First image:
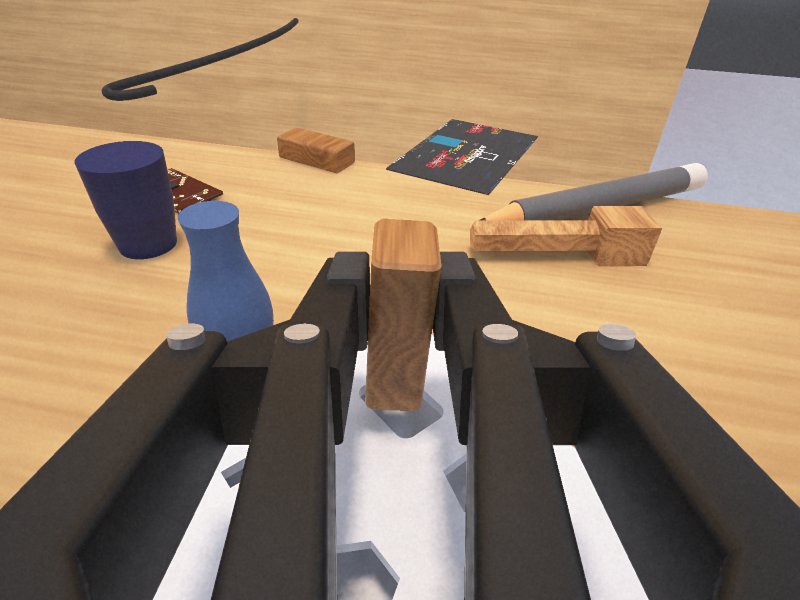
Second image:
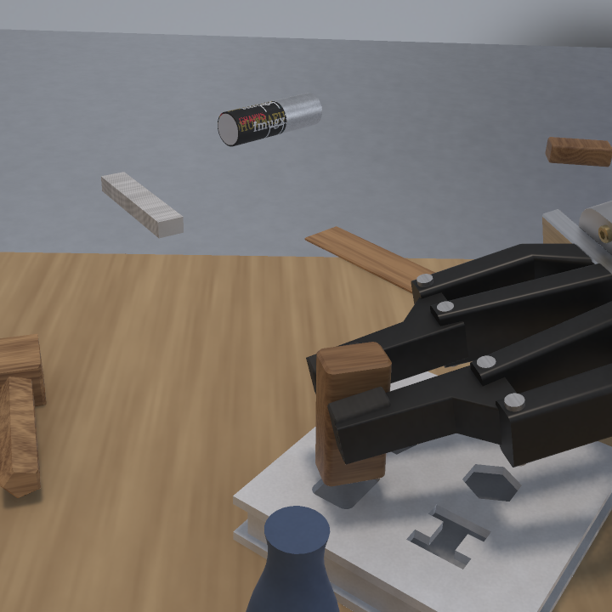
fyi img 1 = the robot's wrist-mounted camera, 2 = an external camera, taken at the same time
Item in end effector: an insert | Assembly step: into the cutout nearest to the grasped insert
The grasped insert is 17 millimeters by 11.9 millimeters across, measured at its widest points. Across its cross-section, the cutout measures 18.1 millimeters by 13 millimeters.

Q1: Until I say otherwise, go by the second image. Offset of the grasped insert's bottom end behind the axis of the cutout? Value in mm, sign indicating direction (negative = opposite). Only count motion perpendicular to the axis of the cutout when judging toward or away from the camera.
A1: -2

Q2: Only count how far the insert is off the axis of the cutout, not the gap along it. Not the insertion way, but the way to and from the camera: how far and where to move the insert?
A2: 2 mm farther from the camera

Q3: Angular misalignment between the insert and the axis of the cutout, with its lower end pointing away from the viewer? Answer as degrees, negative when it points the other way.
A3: -1

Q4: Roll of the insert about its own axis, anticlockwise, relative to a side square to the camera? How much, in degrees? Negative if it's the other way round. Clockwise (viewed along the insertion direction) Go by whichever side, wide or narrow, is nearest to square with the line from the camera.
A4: 19

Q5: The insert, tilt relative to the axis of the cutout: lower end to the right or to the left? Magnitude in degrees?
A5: Right, 2 degrees

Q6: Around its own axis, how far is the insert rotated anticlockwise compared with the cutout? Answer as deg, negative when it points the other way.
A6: -39

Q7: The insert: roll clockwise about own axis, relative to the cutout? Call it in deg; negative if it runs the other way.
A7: 39
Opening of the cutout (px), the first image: (400, 401)
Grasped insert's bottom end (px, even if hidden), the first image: (393, 383)
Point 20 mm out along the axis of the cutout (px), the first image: (403, 336)
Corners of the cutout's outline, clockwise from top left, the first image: (354, 391), (397, 366), (448, 412), (404, 442)
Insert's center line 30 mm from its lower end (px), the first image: (403, 269)
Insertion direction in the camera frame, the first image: [-0.03, 0.78, 0.62]
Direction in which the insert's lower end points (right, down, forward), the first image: [-0.07, 0.80, 0.60]
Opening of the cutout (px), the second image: (346, 483)
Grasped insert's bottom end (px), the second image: (349, 470)
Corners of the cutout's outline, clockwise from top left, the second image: (308, 490), (345, 456), (384, 475), (348, 512)
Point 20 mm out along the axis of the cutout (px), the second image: (351, 425)
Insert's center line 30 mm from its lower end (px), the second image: (353, 376)
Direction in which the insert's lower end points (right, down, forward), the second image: [0.00, 0.88, 0.47]
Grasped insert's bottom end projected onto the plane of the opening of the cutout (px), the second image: (348, 487)
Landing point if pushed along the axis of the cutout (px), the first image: (392, 401)

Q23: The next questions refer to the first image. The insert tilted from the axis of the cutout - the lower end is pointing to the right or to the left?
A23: Left

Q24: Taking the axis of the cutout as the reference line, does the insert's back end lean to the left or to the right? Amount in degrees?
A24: Right, 2 degrees
